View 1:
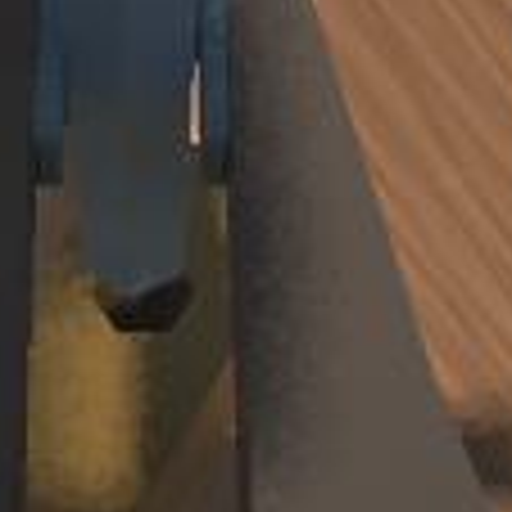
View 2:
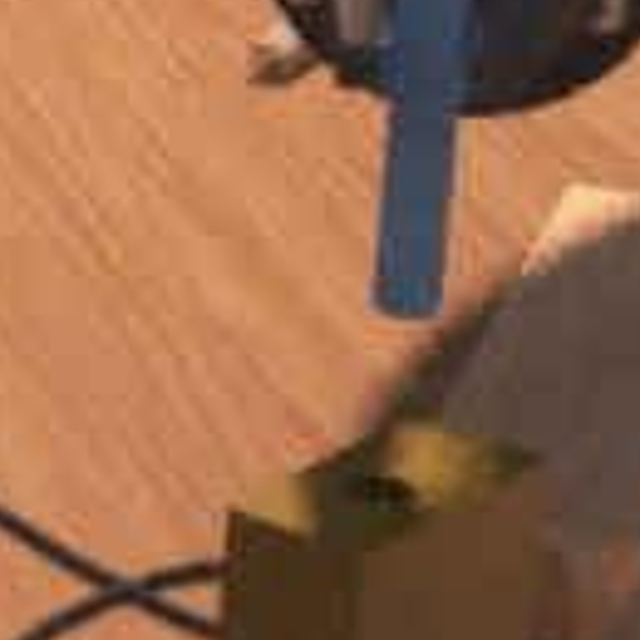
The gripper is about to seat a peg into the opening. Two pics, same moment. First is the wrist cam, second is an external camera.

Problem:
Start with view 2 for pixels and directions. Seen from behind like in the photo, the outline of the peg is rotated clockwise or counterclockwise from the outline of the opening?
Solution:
counterclockwise
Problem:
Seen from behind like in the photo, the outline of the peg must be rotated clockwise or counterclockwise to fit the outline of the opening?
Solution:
clockwise
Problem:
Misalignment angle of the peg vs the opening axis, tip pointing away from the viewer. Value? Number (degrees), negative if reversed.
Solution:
2
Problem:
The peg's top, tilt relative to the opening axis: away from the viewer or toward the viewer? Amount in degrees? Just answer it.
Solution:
Toward, 2°
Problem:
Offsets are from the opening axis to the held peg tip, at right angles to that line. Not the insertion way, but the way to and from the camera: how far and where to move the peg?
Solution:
6 mm closer to the camera
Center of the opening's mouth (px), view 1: (142, 291)
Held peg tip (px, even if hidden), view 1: (134, 252)
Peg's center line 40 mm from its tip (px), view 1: (132, 28)
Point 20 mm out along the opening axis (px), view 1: (143, 225)
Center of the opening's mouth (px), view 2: (380, 490)
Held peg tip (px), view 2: (405, 308)
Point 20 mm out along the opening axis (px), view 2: (391, 364)
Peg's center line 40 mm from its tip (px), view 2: (429, 50)
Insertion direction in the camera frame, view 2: [0.00, 0.94, 0.35]
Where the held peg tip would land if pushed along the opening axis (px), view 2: (390, 475)
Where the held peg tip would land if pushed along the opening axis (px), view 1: (134, 337)
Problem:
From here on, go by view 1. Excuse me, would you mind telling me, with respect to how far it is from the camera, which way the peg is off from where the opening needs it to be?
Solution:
Too near the camera
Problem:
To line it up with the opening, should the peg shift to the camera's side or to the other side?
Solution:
the other side
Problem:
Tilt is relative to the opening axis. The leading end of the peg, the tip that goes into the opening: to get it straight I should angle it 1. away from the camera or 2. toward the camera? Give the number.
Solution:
1
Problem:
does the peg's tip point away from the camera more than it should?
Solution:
no
